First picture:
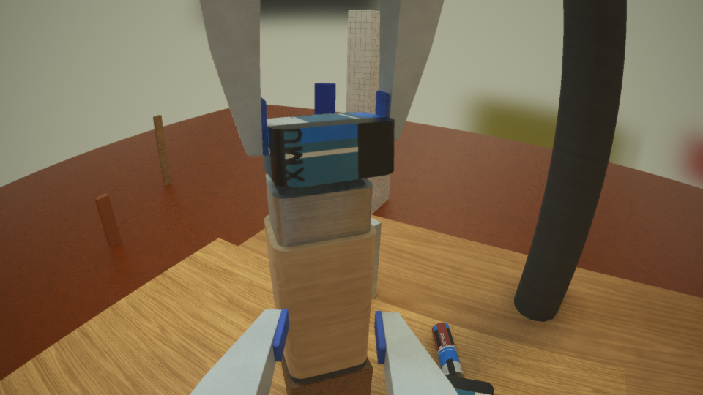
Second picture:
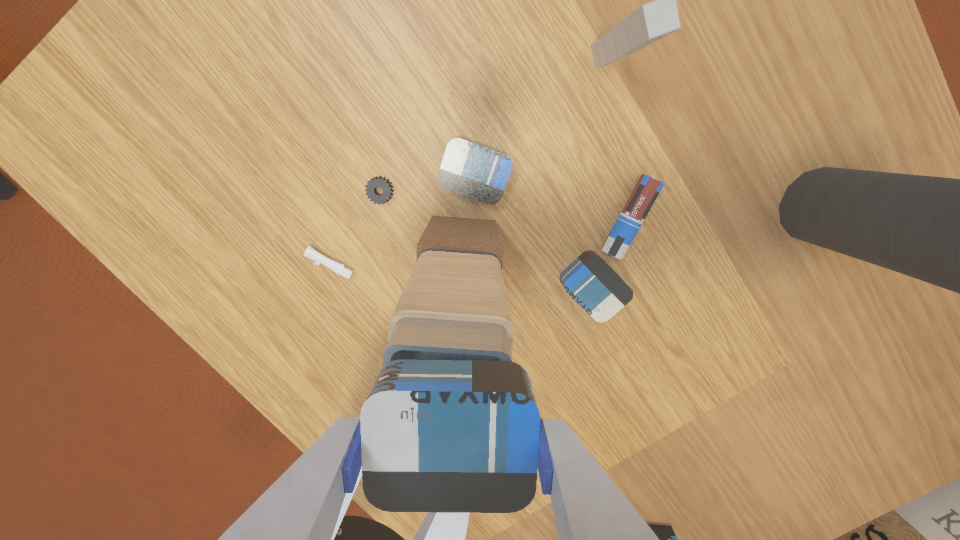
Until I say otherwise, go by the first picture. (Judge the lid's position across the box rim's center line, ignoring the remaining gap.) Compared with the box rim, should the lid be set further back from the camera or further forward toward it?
Further back
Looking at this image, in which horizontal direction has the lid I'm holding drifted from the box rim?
To the right.
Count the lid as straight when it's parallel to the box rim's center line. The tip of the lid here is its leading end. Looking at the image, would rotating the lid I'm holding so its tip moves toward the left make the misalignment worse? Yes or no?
No
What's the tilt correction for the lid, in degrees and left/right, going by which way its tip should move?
2° left
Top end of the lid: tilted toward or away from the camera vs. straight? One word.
away
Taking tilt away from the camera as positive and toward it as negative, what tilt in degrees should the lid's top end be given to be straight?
-5°
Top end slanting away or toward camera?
away
